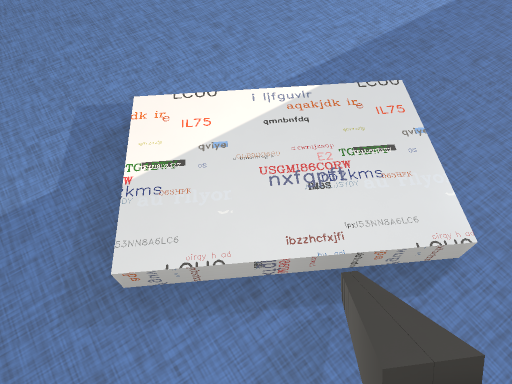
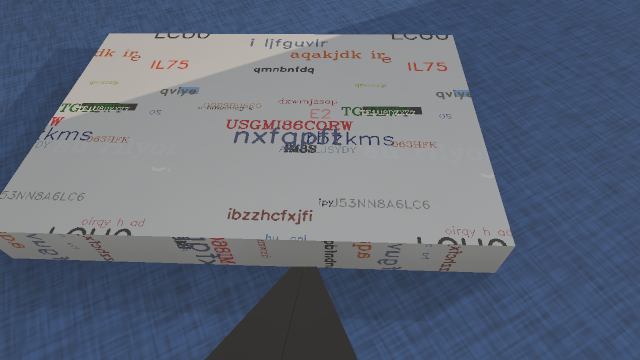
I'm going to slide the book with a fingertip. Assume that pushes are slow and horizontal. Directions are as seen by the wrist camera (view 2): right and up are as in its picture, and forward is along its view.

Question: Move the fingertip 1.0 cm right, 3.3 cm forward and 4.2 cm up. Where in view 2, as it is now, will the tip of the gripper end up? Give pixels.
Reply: (327, 177)

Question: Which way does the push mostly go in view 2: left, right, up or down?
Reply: up

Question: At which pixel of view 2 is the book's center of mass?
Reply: (265, 130)

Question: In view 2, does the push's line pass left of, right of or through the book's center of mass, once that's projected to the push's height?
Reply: Right of it

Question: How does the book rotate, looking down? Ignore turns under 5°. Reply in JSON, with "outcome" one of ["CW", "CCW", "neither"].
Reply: {"outcome": "CCW"}
